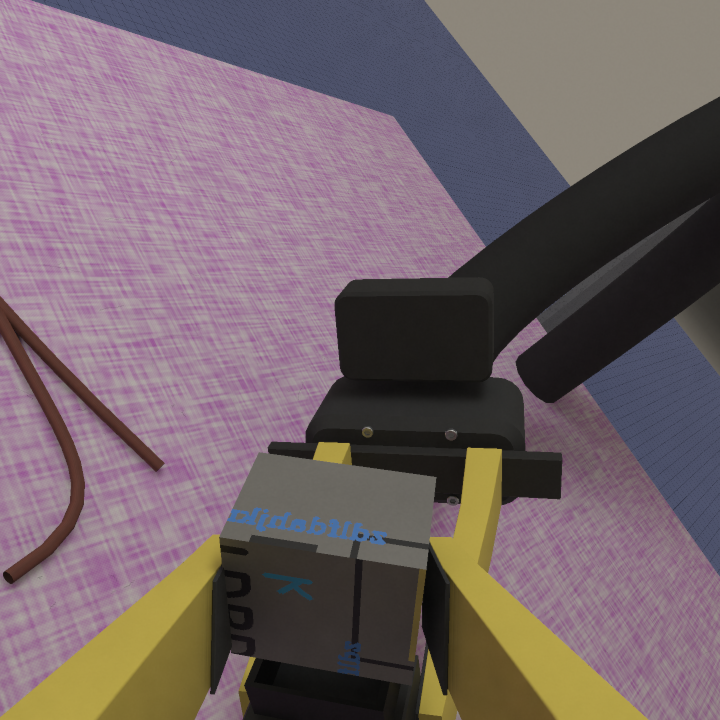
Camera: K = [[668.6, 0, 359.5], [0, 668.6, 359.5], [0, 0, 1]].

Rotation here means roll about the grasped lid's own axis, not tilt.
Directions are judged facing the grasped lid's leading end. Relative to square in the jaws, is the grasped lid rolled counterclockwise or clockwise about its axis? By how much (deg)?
10.7° counterclockwise
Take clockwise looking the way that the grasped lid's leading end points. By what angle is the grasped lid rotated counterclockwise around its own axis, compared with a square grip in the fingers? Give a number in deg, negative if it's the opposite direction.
-10.7
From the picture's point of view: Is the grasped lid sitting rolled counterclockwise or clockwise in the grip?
clockwise
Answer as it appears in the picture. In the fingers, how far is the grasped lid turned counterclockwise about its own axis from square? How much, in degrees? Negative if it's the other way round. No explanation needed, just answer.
-10.7
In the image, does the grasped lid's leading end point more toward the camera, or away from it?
away
